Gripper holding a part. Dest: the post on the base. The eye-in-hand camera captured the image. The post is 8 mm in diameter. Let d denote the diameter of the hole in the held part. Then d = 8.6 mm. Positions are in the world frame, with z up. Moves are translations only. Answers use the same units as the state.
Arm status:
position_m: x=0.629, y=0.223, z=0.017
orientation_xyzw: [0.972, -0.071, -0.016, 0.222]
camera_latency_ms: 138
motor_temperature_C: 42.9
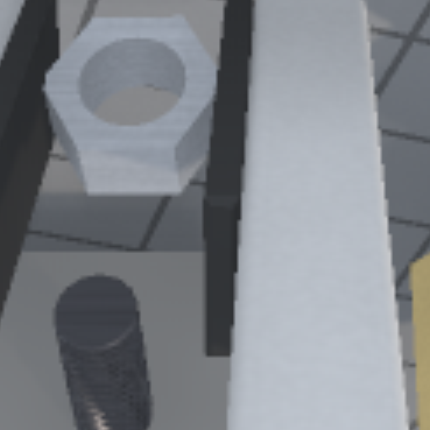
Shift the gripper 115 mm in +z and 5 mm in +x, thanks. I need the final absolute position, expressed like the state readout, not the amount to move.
x=0.634, y=0.223, z=0.132
